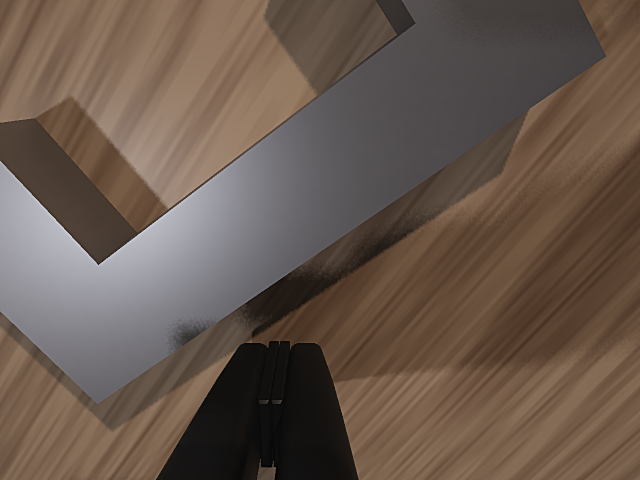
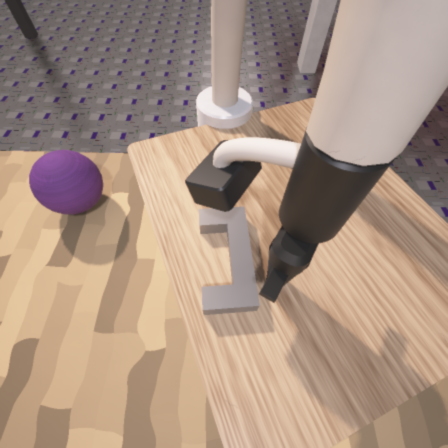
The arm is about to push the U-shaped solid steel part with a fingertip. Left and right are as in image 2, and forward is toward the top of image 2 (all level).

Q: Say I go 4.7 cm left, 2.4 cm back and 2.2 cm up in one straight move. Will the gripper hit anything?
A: Yes.
